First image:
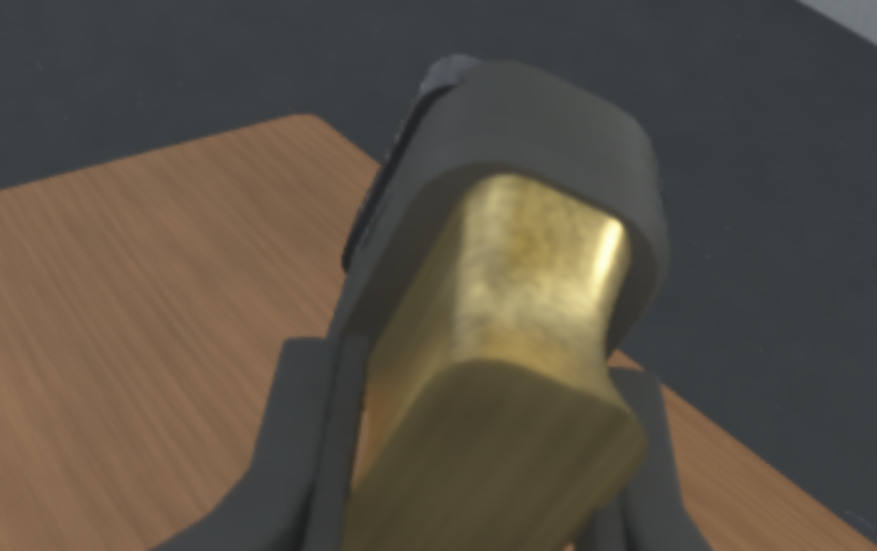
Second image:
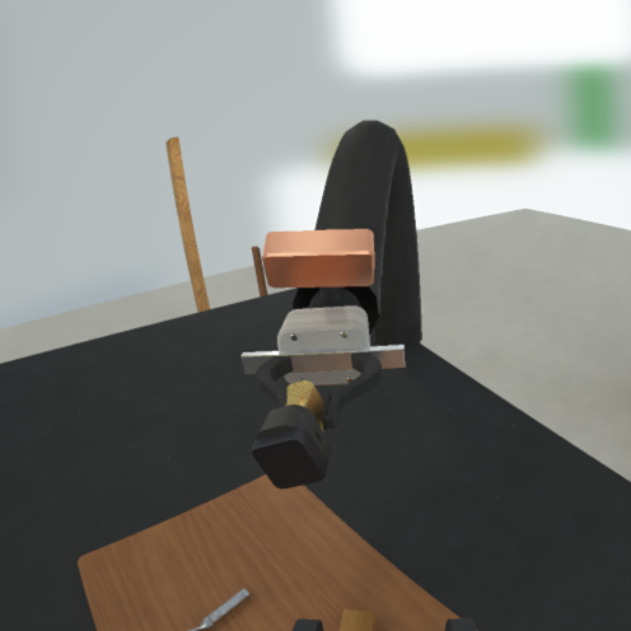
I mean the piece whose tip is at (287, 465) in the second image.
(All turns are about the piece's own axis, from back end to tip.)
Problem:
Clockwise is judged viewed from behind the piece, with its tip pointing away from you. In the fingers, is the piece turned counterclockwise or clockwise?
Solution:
clockwise
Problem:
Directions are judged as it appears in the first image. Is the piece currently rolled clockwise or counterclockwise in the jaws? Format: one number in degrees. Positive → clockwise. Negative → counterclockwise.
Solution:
+19
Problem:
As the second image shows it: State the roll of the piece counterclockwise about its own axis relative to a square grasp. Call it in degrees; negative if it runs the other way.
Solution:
+19
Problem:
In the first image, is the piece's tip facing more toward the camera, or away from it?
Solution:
away
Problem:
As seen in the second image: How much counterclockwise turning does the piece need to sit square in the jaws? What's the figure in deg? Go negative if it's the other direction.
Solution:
-19
